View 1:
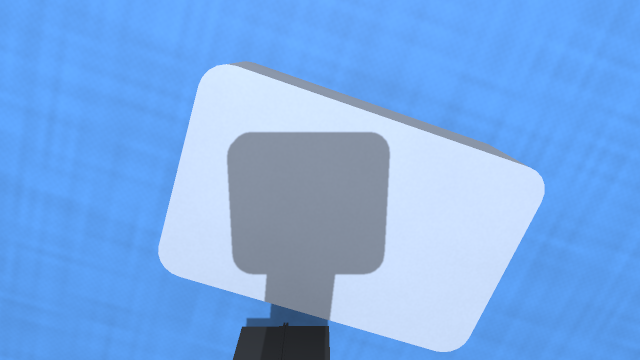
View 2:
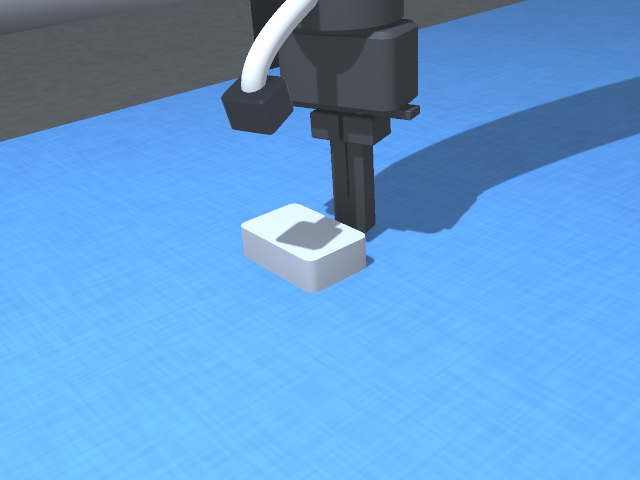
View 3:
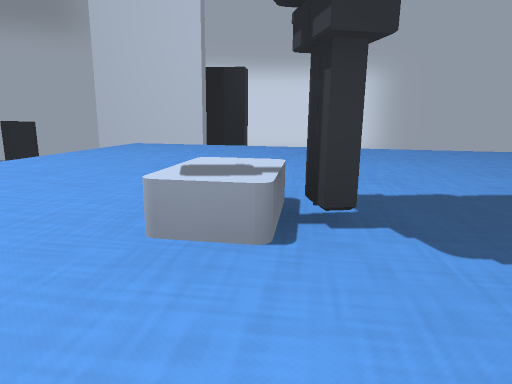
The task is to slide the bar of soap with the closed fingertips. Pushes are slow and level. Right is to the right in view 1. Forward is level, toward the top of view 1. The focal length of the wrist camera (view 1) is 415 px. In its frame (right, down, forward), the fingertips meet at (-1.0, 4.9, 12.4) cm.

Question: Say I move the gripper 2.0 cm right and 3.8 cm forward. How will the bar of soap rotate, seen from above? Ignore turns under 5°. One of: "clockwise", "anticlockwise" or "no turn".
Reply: anticlockwise
